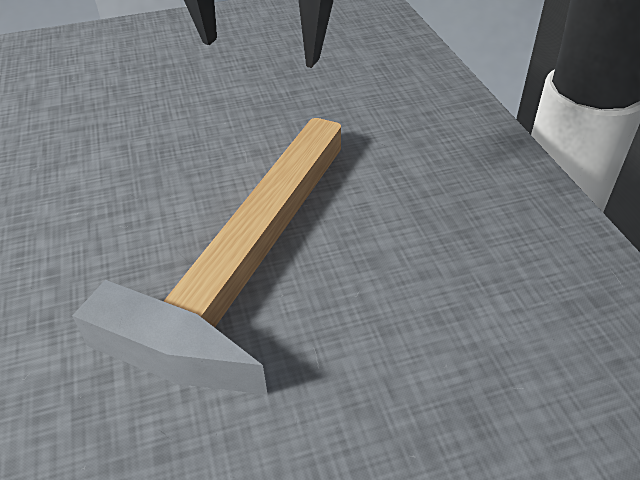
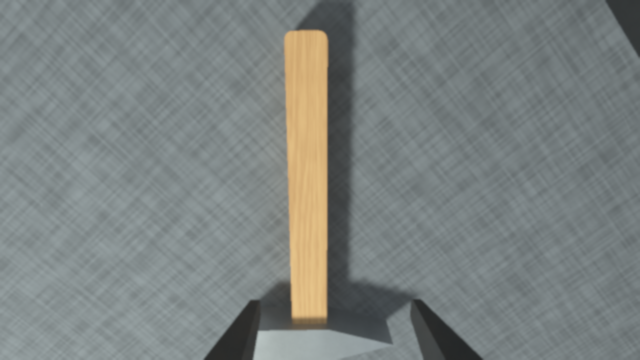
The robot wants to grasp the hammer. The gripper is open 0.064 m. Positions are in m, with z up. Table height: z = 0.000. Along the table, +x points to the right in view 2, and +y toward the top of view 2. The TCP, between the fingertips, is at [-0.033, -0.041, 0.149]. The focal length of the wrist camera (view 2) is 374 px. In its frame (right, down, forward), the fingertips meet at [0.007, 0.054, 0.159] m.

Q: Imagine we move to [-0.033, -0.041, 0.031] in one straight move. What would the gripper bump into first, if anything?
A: Nothing
